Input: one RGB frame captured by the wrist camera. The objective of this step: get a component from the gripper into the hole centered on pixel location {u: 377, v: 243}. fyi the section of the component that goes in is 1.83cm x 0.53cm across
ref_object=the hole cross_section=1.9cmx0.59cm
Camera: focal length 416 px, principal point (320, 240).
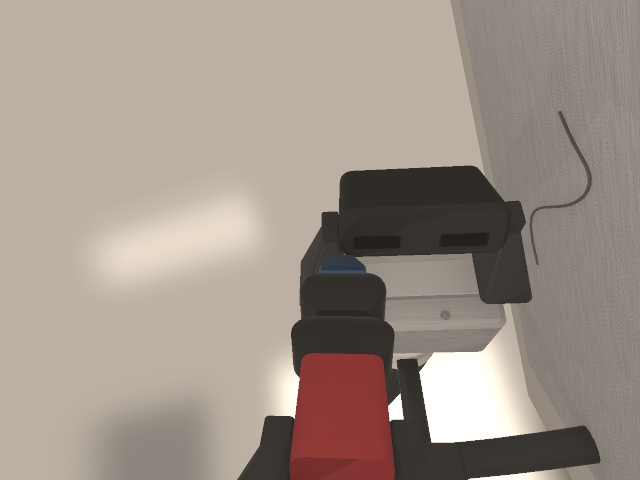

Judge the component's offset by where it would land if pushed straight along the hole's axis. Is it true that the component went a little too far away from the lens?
Yes

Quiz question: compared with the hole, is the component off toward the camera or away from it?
Away from it

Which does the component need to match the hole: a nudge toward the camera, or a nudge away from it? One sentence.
It needs a nudge toward the camera.

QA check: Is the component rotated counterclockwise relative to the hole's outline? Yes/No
No

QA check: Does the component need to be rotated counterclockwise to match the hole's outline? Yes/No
Yes

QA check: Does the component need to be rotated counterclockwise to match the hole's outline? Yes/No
Yes

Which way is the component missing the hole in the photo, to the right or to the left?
It's missing it to the left.

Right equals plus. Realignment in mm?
15 mm
